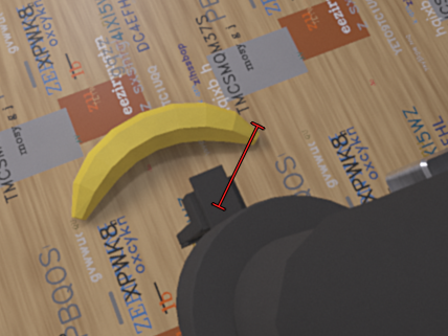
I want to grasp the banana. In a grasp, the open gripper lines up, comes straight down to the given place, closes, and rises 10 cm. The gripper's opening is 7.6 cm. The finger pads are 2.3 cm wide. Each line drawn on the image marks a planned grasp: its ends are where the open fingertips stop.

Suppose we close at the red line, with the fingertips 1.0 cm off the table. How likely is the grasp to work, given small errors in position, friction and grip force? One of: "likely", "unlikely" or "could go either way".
unlikely
